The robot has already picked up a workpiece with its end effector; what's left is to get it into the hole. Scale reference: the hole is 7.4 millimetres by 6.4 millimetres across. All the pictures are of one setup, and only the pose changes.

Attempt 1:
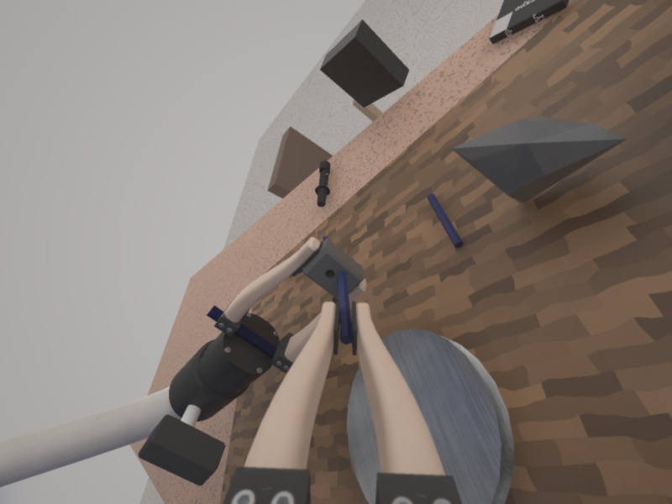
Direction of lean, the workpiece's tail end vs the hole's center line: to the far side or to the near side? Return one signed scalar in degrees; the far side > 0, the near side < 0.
9
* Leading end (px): (341, 274)
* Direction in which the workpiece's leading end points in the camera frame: [-0.03, -0.50, 0.87]
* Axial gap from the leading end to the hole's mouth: 0.7 mm

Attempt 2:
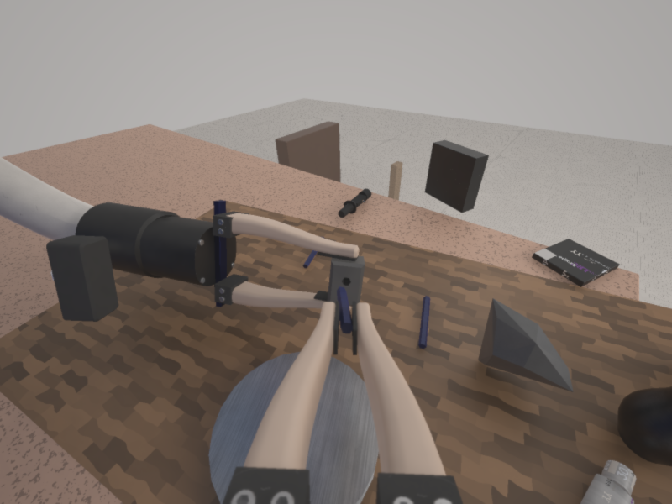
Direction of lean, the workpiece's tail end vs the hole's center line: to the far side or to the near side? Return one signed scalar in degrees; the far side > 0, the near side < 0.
-6
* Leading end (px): (341, 291)
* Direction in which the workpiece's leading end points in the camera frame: [-0.03, -0.18, 0.98]
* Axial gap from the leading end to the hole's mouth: 16.7 mm

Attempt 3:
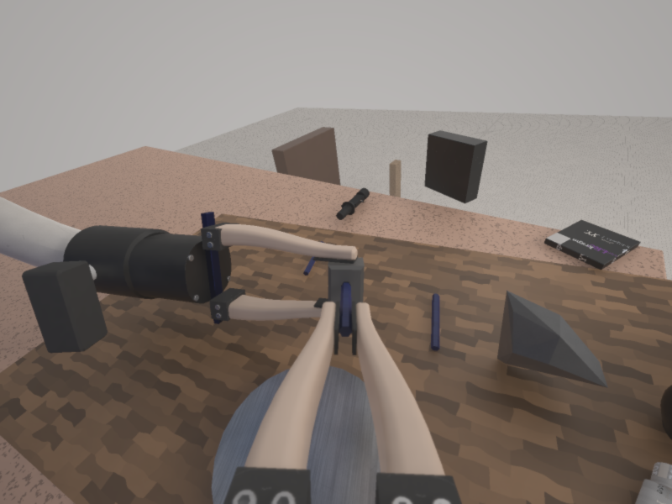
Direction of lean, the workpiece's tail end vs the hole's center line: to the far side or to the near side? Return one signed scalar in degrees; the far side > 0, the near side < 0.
0
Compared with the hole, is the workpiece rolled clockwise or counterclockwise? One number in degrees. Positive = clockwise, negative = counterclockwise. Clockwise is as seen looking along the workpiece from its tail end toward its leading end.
0
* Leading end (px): (346, 286)
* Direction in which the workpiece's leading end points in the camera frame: [0.04, -0.27, 0.96]
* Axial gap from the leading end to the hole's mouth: 1.0 mm

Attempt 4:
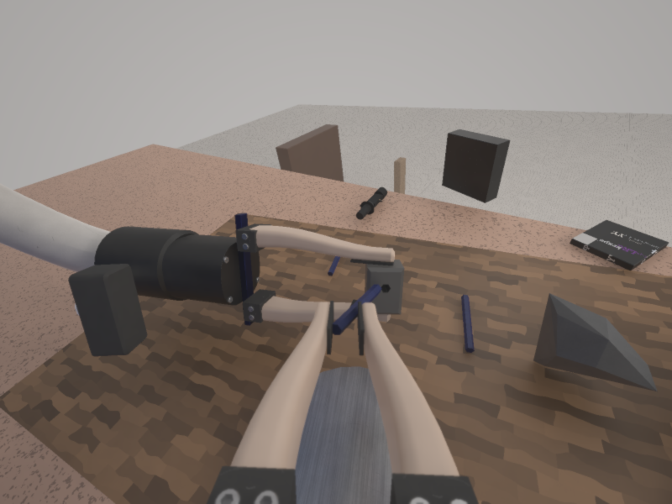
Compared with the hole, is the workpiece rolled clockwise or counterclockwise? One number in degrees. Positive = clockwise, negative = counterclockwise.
-13
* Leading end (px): (377, 288)
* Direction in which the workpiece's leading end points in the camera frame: [0.47, -0.25, 0.84]
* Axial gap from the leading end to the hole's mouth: 4.3 mm

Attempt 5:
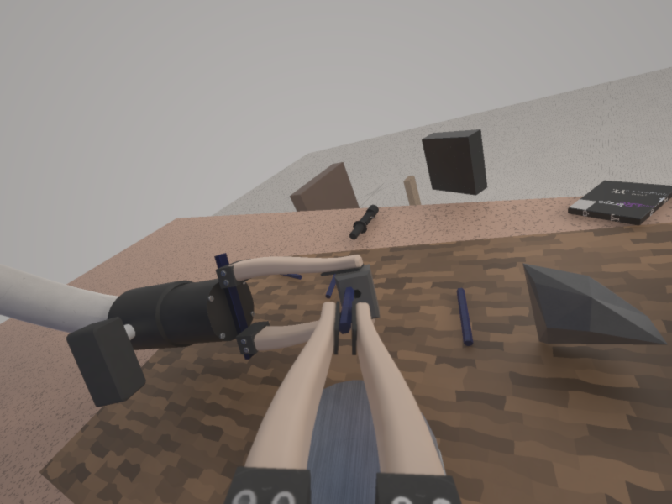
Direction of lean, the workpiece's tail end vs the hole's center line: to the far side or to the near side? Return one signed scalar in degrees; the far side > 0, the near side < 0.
0
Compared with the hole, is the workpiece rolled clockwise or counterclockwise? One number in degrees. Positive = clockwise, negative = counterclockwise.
1
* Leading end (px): (349, 291)
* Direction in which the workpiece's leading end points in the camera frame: [0.09, -0.18, 0.98]
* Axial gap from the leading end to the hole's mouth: 0.2 mm

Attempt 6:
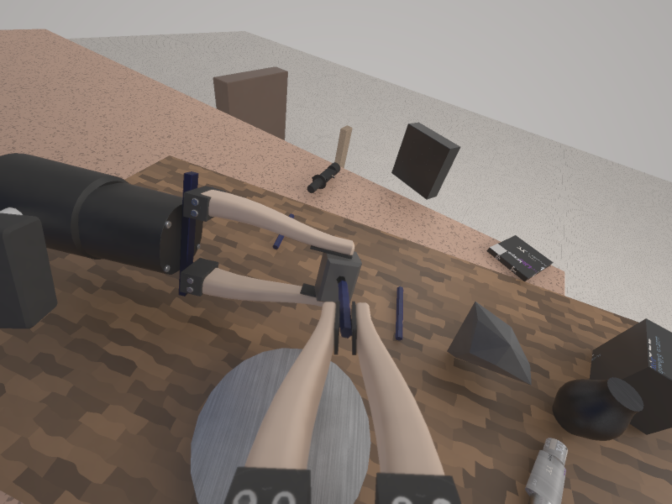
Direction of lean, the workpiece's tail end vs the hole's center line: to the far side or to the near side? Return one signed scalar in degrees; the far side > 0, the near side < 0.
-9
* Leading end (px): (342, 284)
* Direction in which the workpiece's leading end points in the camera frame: [-0.01, -0.30, 0.95]
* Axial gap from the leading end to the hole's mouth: 5.0 mm

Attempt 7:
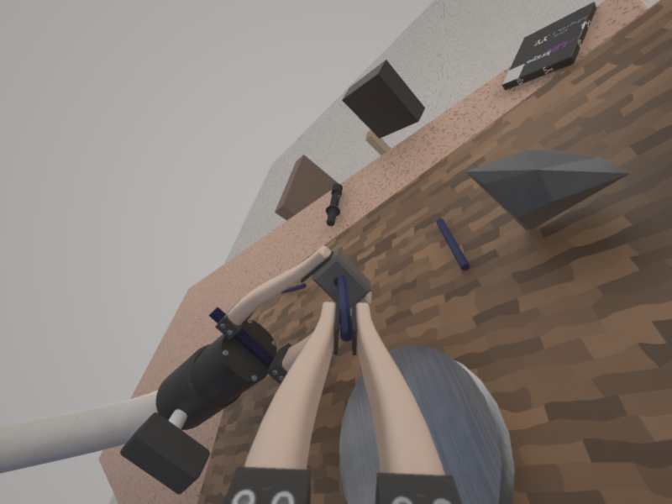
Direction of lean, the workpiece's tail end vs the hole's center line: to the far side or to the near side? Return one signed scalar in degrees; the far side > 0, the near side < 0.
8
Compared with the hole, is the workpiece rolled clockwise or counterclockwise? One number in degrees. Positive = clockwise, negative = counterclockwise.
23
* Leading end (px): (341, 279)
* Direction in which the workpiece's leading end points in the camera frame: [-0.03, -0.41, 0.91]
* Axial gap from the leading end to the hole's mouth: 2.1 mm

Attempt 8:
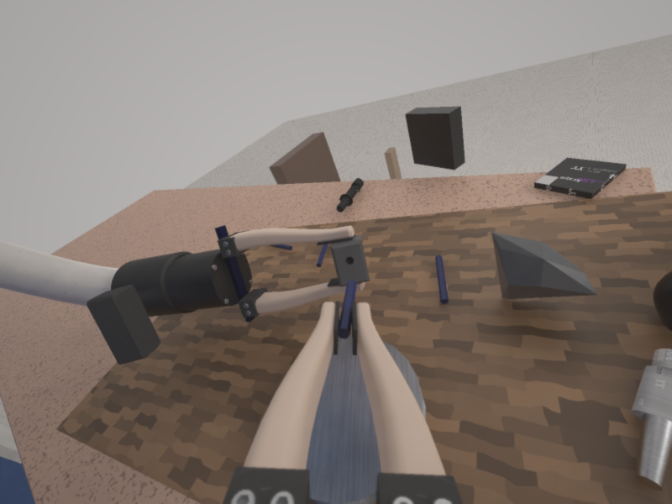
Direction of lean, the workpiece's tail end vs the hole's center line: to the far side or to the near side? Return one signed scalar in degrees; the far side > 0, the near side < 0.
3
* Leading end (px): (351, 284)
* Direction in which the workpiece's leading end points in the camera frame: [0.12, -0.32, 0.94]
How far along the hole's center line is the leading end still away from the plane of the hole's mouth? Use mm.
Can't tell exactly at this size: probably 13 to 38 mm. A closer look would settle it.
